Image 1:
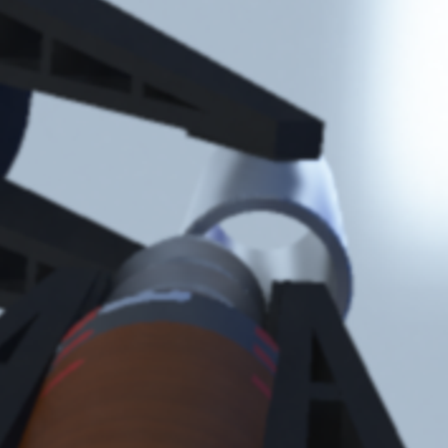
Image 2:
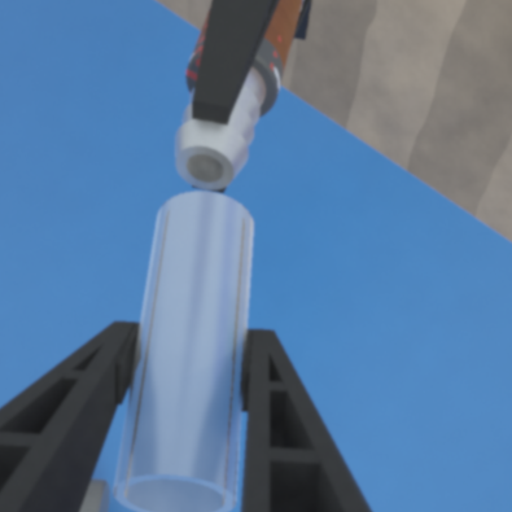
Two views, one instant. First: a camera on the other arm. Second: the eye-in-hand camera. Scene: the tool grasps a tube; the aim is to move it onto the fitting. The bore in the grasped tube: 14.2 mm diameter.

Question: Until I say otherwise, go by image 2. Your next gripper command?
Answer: Swing the tube's rear end 7.9° left, pivoting on its leading end. Shift the tube 3.0 mm left and 5.7 mm to the near side. Then push it straight on.
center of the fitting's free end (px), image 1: (190, 292)
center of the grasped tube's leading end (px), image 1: (260, 286)
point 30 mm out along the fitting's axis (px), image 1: (208, 191)
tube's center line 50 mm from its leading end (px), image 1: (266, 197)
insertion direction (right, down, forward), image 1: [-0.01, 0.32, -0.95]
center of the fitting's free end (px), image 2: (204, 168)
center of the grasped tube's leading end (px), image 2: (205, 223)
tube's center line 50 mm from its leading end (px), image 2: (175, 490)
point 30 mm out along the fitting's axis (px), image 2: (161, 302)
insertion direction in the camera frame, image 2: [0.19, -0.79, 0.58]
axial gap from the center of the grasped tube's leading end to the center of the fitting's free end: 7.4 mm
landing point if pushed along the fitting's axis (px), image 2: (214, 194)
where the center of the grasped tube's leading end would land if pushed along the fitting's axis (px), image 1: (258, 315)

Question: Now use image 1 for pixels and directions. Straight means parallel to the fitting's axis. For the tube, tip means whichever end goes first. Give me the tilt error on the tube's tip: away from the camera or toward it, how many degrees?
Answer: Toward the camera, 8.0°

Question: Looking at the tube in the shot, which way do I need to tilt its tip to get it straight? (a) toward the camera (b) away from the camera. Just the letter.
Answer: b
